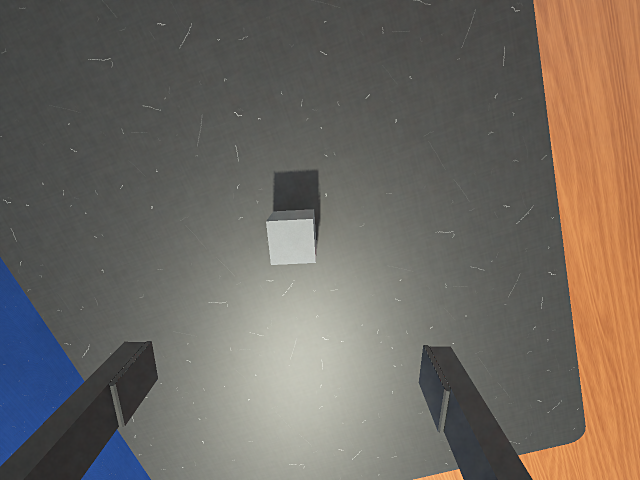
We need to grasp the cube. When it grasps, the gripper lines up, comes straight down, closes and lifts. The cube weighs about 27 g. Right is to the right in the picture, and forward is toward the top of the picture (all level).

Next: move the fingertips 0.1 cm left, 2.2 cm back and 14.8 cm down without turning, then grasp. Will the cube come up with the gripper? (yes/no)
no

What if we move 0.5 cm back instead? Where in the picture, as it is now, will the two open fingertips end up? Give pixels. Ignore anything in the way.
(158, 373) and (418, 377)

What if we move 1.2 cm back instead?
(161, 391) and (416, 395)
